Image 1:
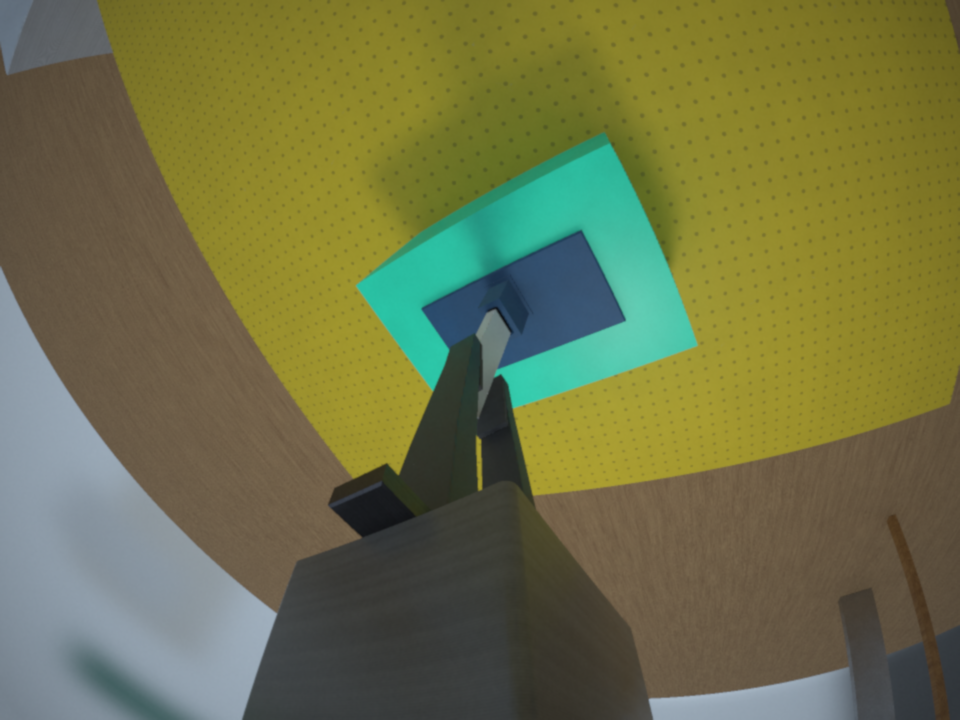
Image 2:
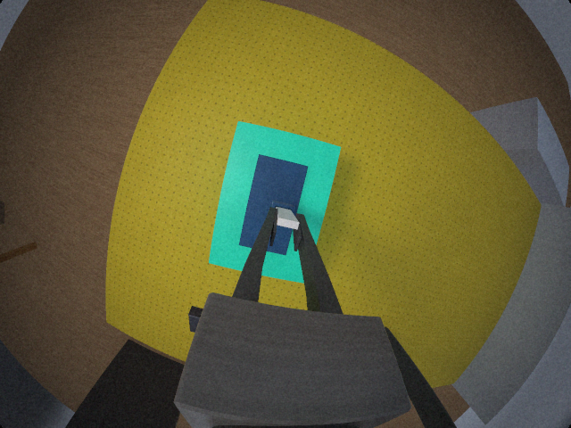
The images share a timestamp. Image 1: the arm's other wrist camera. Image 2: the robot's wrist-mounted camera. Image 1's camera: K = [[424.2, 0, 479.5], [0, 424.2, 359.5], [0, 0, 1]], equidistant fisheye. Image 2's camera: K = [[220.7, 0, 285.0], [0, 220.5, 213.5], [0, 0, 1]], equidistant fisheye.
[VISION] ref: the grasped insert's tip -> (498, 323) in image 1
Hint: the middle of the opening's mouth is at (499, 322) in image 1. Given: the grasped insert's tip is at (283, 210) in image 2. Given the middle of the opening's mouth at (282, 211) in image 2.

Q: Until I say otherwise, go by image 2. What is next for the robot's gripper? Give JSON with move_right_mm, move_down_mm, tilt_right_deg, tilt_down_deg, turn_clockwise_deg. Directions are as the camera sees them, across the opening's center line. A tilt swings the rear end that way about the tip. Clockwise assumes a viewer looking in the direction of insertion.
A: {"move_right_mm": -0.1, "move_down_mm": 0.3, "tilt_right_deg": 0, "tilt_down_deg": 0, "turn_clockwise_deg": 0}
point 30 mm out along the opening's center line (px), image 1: (487, 350)
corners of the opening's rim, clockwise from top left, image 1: (486, 311), (496, 306), (512, 332), (502, 336)
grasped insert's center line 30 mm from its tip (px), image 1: (485, 352)
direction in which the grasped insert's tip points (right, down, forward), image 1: [0.25, -0.55, 0.80]
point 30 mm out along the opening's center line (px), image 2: (284, 215)
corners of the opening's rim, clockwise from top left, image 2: (275, 206), (291, 209), (289, 215), (274, 212)
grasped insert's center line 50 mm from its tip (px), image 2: (286, 218)
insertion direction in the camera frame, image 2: [-0.07, -0.15, 0.99]
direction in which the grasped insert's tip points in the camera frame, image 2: [-0.07, -0.15, 0.99]
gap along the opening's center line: 0.16 cm
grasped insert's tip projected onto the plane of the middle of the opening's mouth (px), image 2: (282, 210)
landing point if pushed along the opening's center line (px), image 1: (499, 322)

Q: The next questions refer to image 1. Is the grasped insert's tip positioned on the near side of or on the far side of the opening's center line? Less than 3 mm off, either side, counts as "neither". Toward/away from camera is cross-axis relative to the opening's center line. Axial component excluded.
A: neither

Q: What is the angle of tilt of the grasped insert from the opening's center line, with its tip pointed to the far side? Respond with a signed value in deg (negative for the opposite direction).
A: 0
